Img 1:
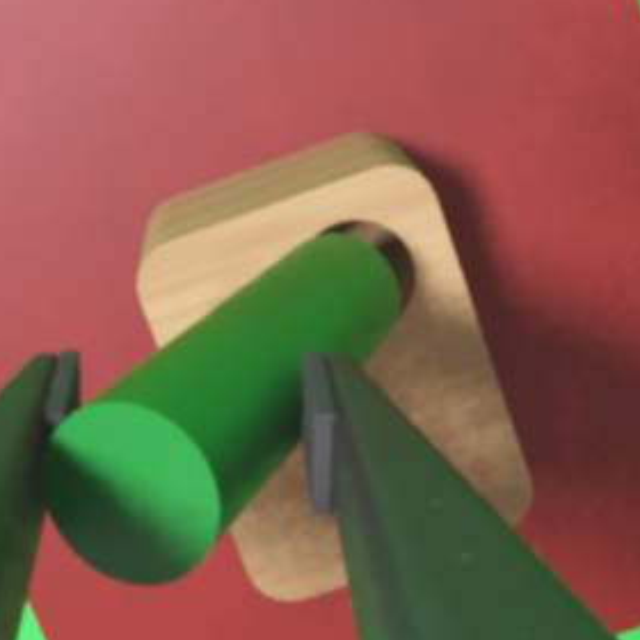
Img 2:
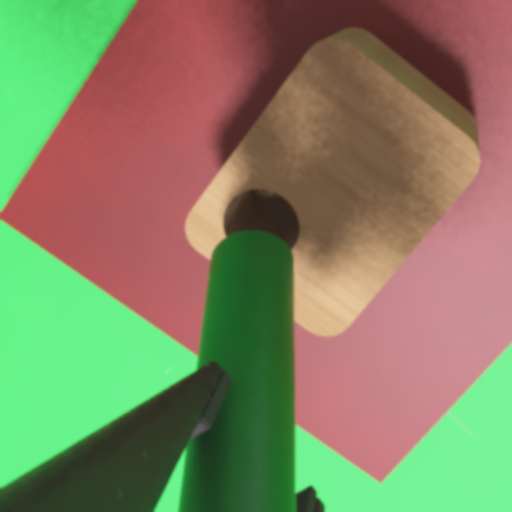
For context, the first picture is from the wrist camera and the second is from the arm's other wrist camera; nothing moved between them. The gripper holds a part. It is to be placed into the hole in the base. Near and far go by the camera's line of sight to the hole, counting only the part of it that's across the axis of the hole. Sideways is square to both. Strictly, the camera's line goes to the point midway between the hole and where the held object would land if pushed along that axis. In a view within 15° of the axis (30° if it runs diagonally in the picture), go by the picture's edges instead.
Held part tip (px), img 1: (336, 295)
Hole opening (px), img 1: (355, 278)
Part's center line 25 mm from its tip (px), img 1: (277, 352)
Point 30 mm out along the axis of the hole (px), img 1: (383, 345)
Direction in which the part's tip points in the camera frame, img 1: [0.37, -0.20, 0.90]
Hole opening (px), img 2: (261, 226)
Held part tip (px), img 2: (252, 262)
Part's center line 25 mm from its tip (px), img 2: (247, 348)
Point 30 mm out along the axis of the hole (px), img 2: (219, 277)
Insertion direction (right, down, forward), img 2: [0.05, -0.28, 0.96]
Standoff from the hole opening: 12.3 mm
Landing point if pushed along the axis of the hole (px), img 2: (267, 242)
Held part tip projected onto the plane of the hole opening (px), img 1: (328, 271)

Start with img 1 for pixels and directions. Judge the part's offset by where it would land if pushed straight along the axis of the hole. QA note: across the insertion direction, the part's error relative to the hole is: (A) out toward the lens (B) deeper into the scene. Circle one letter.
A

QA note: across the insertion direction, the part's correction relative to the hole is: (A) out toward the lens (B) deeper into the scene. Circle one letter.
B

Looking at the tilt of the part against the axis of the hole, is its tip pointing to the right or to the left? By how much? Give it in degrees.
20° right

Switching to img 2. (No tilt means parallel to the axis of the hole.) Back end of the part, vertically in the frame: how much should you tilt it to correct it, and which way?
19°, up

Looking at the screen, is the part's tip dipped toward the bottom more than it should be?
No
